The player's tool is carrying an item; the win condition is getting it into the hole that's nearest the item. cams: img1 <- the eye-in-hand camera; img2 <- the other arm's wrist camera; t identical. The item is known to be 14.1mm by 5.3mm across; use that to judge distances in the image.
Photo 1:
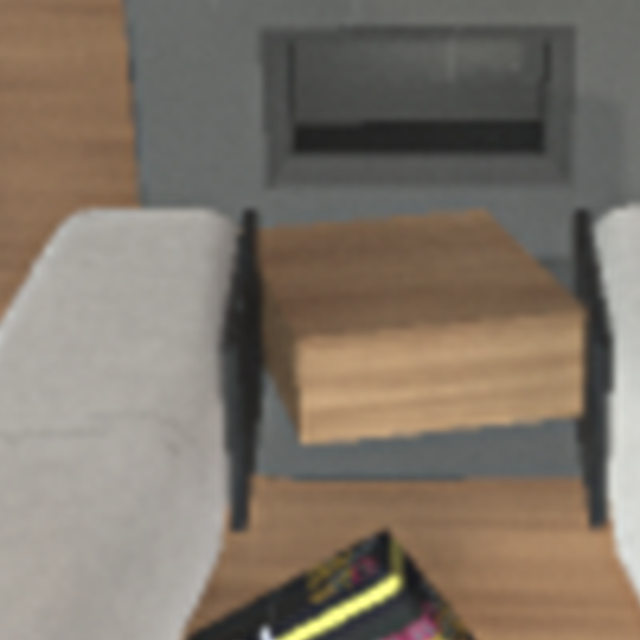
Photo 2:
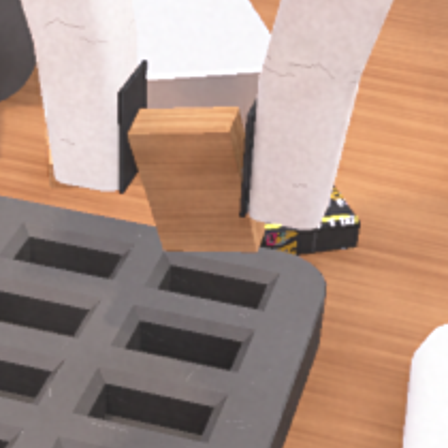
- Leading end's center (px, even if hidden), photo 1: (362, 262)
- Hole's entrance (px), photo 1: (418, 108)
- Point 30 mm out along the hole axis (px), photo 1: (421, 328)
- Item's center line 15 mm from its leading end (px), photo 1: (421, 343)
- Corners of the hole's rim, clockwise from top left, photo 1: (285, 51), (551, 49), (548, 164), (289, 166)
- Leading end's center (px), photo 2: (215, 241)
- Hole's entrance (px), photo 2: (184, 337)
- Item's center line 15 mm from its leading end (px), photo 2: (191, 154)
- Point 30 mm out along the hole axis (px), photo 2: (190, 158)
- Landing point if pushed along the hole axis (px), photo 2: (210, 329)
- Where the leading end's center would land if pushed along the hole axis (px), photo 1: (367, 155)
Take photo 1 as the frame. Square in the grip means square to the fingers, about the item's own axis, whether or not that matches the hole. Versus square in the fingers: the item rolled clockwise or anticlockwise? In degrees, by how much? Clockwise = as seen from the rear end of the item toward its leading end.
Anticlockwise, 1°
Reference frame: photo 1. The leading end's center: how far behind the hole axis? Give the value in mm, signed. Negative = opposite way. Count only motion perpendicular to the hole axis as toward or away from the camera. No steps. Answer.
3.3
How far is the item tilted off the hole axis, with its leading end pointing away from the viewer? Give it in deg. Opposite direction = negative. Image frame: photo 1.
10
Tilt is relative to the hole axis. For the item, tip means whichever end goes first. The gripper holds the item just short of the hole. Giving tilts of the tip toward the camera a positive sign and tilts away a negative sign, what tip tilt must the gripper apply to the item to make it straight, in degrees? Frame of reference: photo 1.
+10°
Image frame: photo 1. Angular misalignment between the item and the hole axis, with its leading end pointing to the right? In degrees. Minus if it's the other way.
-12
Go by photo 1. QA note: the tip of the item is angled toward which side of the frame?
Left
